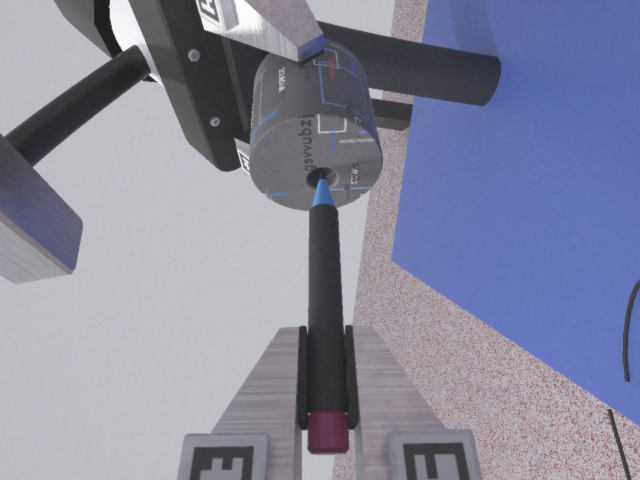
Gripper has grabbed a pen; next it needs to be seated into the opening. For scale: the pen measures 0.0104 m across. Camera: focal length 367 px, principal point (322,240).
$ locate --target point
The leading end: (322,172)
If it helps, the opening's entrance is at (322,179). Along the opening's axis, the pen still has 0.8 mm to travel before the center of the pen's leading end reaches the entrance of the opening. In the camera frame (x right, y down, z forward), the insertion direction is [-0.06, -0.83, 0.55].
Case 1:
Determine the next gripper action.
Swing the pen's back end 2.6° right, pivoting on its leading end. Shift the pen 4.9 mm farther from the camera. Then push it straight in.
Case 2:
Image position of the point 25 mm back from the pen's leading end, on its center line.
(323,225)
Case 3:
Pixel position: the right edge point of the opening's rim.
(337,178)
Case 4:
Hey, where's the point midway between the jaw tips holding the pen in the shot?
(326,332)
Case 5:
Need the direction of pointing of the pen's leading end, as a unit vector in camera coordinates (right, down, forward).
[-0.01, -0.84, 0.55]
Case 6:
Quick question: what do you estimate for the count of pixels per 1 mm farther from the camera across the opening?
1.7
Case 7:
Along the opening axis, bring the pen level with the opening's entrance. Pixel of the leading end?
(322,170)
